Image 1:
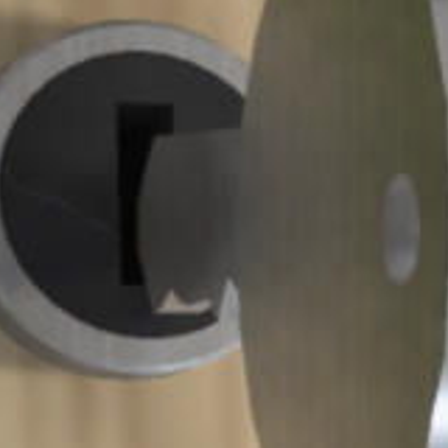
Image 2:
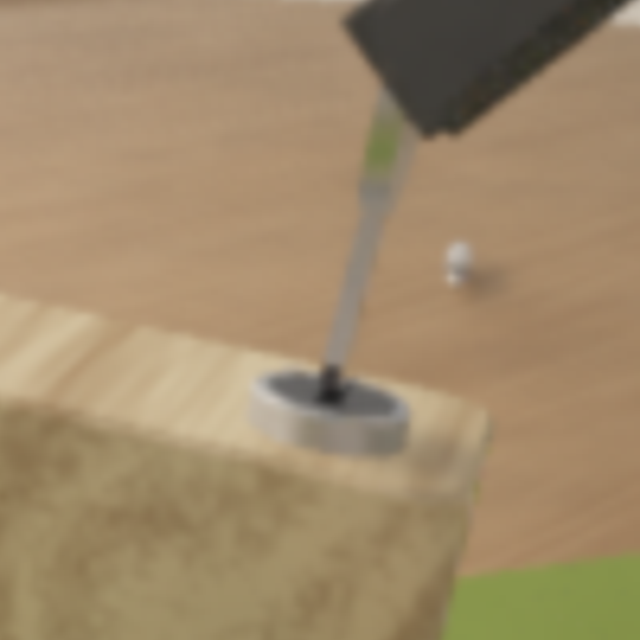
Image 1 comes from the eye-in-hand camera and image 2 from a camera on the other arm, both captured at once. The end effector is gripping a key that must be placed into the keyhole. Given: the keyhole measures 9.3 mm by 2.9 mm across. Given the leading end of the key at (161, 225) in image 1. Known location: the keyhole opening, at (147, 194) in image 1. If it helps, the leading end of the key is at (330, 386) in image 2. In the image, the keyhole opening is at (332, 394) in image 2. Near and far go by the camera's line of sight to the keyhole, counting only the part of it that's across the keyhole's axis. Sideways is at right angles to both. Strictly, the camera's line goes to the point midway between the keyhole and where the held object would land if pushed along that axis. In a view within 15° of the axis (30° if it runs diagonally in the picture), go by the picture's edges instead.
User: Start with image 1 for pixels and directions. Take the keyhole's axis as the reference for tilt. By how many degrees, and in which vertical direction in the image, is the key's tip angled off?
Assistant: 6.0° up

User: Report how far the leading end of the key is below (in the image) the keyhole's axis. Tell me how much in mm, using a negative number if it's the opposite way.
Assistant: +2

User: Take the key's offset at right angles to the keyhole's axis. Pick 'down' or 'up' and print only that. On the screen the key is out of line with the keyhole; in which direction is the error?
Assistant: down

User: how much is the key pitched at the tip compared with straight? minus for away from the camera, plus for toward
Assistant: -5.3°

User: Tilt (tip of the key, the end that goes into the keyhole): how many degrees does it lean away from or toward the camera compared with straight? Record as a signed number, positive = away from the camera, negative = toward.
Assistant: 5.3°
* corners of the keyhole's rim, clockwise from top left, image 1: (115, 101), (172, 104), (178, 286), (120, 286)
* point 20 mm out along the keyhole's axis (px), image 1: (276, 129)
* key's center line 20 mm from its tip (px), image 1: (278, 227)
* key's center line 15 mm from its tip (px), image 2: (365, 253)
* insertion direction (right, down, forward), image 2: [-0.16, 0.89, 0.43]
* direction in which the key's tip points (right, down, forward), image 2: [-0.22, 0.92, 0.31]
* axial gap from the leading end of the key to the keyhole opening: 0 mm
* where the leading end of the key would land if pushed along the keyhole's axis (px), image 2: (330, 389)
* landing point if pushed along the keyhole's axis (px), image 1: (159, 226)
